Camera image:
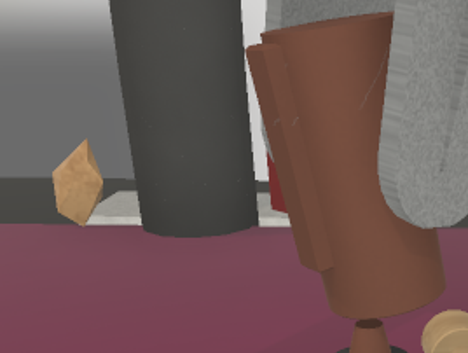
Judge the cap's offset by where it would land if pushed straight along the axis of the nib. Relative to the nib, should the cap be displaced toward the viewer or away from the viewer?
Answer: Toward the viewer
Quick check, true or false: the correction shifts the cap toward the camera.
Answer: True
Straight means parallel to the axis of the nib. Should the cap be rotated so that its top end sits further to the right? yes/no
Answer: yes
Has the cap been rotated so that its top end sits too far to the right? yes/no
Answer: no
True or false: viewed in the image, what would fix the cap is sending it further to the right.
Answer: False
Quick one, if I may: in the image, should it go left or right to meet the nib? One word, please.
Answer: left
